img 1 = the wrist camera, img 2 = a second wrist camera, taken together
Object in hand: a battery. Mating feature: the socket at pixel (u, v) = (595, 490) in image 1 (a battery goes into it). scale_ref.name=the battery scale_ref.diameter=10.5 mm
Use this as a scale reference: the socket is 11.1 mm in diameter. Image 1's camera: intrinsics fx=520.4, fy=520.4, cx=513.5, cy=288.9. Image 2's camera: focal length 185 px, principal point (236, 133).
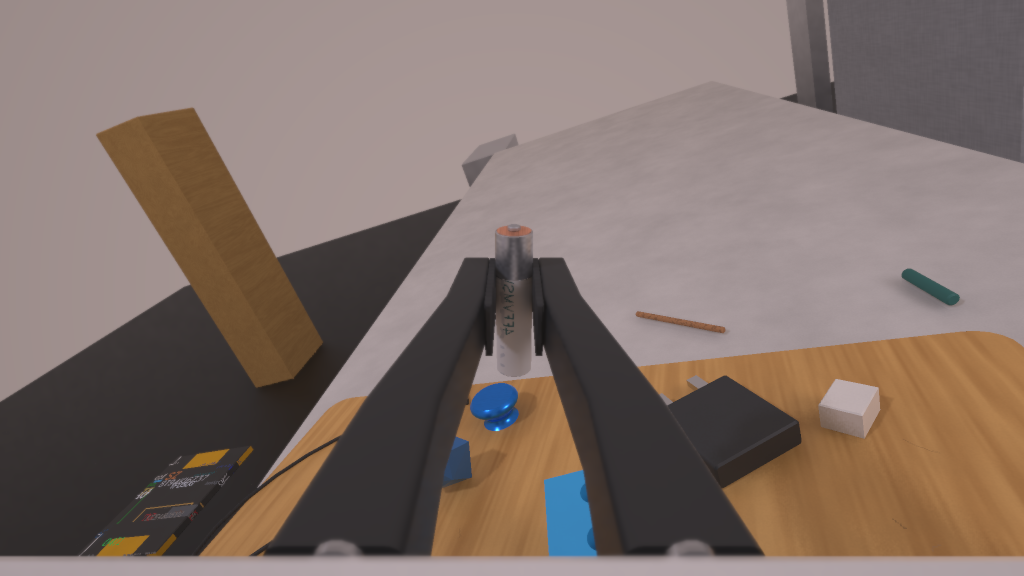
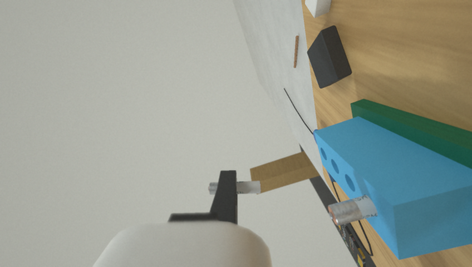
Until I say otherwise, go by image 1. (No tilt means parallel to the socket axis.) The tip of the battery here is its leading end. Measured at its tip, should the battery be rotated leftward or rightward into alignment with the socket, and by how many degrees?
Rightward, 18°

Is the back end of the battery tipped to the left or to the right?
right

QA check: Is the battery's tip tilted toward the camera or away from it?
The tip is tilted 3° away from the camera.

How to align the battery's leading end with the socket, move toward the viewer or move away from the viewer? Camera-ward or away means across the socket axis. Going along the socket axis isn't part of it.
away
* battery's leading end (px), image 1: (514, 368)
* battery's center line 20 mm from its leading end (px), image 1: (514, 309)
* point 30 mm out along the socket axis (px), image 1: (571, 424)
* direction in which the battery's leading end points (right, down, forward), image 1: [0.00, 0.92, 0.40]
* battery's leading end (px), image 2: (260, 187)
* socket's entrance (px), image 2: (323, 153)
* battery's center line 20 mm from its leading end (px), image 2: (237, 187)
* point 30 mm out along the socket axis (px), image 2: (288, 165)
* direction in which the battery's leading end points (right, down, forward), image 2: [1.00, -0.04, -0.03]
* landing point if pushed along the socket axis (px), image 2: (327, 166)
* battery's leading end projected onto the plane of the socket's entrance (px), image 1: (567, 504)
